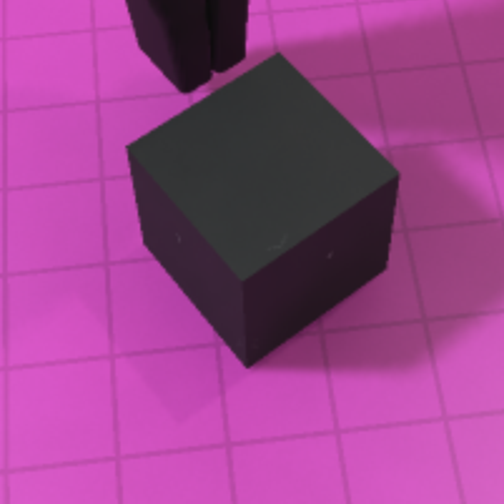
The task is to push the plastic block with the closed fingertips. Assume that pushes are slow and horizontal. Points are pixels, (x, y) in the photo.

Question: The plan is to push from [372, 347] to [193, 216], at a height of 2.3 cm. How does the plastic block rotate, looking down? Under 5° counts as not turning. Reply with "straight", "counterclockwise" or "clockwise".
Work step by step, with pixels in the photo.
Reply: In the photo, it goes mostly left.
The center of mass is at [263, 210]. Projected to the push's height, it's at [262, 186].
The push's line passes below the center of mass.
Pushing left, below the center of mass, turns it clockwise.
Answer: clockwise
